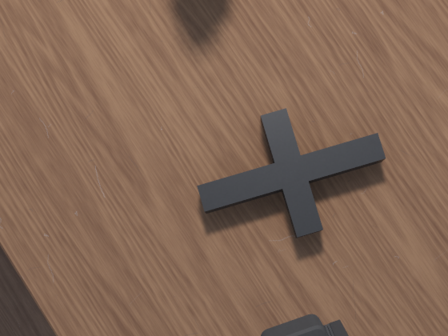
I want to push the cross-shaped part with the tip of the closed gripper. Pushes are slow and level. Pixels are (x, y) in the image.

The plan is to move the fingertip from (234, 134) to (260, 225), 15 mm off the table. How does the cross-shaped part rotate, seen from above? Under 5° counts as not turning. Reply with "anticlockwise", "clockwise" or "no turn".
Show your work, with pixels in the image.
In the image, it goes mostly down.
The center of mass is at (291, 173).
The push's line passes left of the center of mass.
Pushing down, left of the center of mass, turns it counterclockwise.
Answer: anticlockwise
